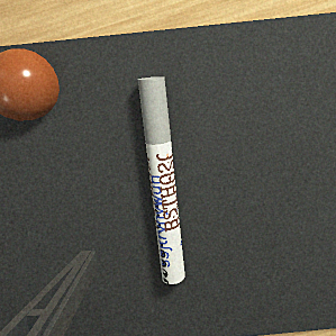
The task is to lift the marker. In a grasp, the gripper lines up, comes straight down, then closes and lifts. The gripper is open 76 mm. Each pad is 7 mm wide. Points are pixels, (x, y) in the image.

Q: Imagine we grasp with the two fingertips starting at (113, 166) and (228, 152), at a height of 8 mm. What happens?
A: It's held firmly, and lifts cleanly.
